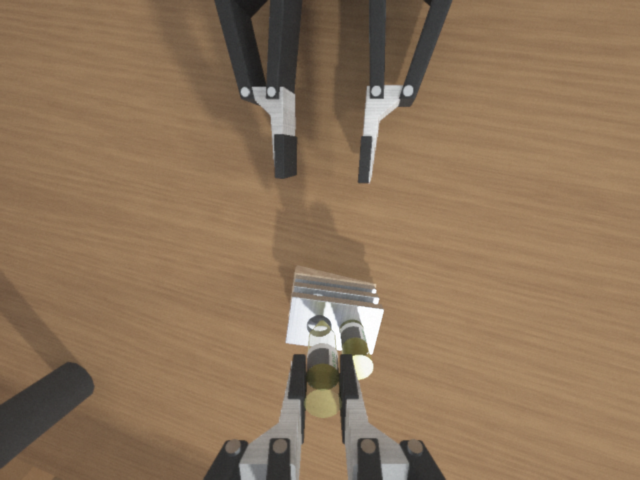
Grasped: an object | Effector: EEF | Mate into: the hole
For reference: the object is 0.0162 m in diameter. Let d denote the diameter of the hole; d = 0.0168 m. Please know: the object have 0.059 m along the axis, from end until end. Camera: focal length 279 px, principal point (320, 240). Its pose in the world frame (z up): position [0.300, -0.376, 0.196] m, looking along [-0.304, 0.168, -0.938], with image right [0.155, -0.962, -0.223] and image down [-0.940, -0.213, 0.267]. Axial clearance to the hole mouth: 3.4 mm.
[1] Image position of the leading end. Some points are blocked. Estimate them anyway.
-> (322, 323)
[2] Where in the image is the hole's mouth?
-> (319, 326)
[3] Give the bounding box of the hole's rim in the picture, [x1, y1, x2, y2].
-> [306, 315, 332, 337]
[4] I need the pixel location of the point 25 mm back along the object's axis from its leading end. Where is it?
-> (322, 349)
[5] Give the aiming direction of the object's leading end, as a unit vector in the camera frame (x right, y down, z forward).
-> [0.00, -0.31, 0.95]
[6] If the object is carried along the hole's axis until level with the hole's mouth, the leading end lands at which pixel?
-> (322, 319)
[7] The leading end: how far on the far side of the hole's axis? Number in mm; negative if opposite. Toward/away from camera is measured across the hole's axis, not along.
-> -4.8
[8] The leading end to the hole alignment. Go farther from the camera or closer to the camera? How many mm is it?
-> 4.8 mm farther
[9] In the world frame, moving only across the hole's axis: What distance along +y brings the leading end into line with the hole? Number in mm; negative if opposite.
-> 1.0
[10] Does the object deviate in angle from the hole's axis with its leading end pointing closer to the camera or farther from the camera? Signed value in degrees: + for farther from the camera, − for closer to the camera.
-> 0
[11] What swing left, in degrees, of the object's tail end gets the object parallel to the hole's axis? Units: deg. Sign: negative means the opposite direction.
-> 0
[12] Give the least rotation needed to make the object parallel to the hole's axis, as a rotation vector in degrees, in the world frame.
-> [0, 0, 0]
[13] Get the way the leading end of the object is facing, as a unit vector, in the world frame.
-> [0.00, 0.23, -0.97]
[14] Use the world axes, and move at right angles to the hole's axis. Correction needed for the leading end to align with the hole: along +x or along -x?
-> -x
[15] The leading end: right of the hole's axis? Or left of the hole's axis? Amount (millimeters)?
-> 1.8 mm right
